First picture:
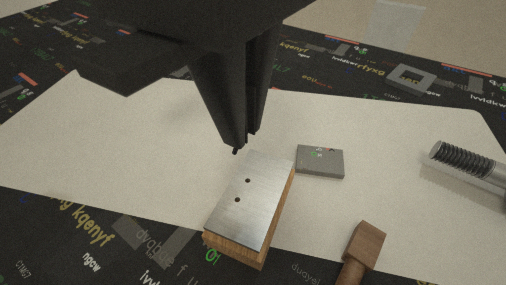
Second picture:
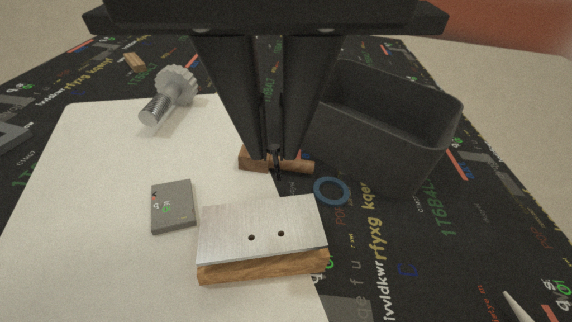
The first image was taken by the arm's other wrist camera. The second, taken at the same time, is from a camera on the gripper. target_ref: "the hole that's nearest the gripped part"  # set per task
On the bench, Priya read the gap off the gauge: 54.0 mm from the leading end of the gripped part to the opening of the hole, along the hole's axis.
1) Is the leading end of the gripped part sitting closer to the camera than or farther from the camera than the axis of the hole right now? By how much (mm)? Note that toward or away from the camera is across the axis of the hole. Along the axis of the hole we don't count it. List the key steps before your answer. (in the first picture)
The first picture: tip at (234, 153), hole at (237, 199)
The second picture: tip at (279, 179), hole at (281, 233)
Let g be the gap along the axis, d the offset away from the first picture's camera, and s the offset to the right in the first picture
s ≈ 0.6 mm
In the first picture it looks 27.7 mm out along the axis: 0.52 g + 0.85 d = 27.7
In the second picture it looks 27.3 mm out along the axis: 0.5 g - 0.51 d + 0.7 s = 27.3
Solving: g = 53.6 mm, d = -0.2 mm
Answer: 0.2 mm closer
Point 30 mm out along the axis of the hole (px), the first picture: (235, 176)
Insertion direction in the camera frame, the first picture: [0.00, 0.71, 0.70]
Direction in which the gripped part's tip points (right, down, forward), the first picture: [-0.29, 0.68, 0.68]
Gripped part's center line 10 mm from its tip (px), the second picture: (276, 163)
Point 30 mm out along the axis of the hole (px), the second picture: (280, 207)
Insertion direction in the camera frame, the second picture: [0.00, 0.72, 0.70]
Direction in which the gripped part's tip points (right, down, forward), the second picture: [0.14, 0.86, 0.49]
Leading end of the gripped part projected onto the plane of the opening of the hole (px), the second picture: (280, 232)
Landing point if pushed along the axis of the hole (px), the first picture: (238, 199)

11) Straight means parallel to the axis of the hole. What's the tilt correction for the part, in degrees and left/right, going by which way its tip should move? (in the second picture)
7° left

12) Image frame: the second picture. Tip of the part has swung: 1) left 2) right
2
